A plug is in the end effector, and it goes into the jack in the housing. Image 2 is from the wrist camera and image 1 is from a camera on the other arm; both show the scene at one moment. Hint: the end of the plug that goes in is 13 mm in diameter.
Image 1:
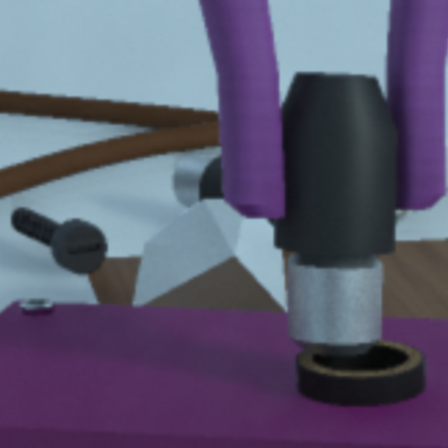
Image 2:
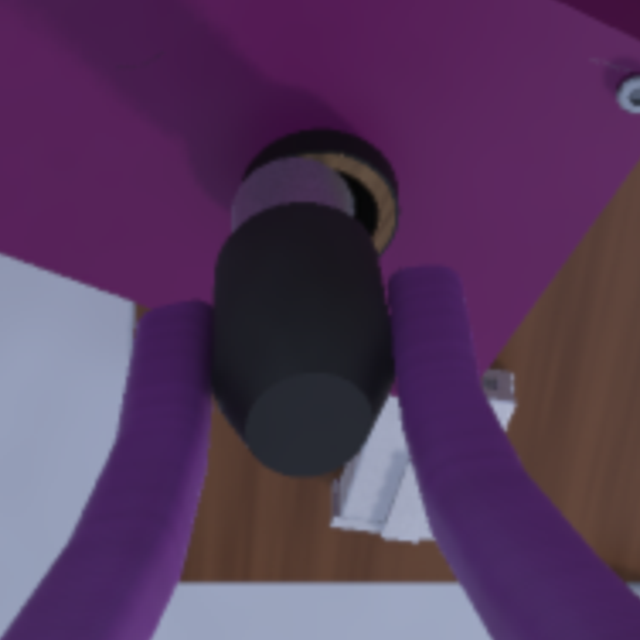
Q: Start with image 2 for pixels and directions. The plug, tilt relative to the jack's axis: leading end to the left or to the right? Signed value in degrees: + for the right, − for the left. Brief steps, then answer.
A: Leading end at (291, 201)
30 mm back along its center line: (305, 375)
If it were straight, that would be at (279, 405)
The difference has a component of 24.6 px to the right
At about 11.24 px/mm, that's 24.6 / 11.24 = 2.2 mm
Its tail end leans asin(2.2 / 30) = 4° that way, so its leading end points to the left
Answer: -4

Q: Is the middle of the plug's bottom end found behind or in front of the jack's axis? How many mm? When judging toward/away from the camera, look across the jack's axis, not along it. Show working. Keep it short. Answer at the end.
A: Image 2: leading end at (291, 201), jack at (319, 217)
Image 1: leading end at (334, 349), jack at (360, 357)
Let g be the gap along the axis, d the offset away from image 2's camera, and s the offset to the right in image 2
s ≈ -3.1 mm
In image 2 it looks -1.6 mm out along the axis: 0.61 g + 0.79 d + 0.01 s = -1.6
In image 1 it looks 1.2 mm out along the axis: 0.95 g - 0.29 d + 0.07 s = 1.2
Solving: g = 0.7 mm, d = -2.5 mm
Answer: 2.5 mm in front

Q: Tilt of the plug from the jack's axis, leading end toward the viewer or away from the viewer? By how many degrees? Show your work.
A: Leading end at (291, 201)
30 mm back along its center line: (305, 375)
If it were straight, that would be at (279, 405)
The difference has a component of 27.5 px toward the viewer
At about 8.47 px/mm, that's 27.5 / 8.47 = 3.2 mm
Its tail end leans asin(3.2 / 30) = 6° that way, so its leading end points away from the viewer
Answer: 6° away
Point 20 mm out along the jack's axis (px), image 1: (355, 214)
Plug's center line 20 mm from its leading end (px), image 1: (335, 203)
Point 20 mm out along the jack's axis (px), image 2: (315, 343)
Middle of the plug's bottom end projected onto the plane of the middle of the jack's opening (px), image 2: (292, 197)
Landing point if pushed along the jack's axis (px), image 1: (334, 354)
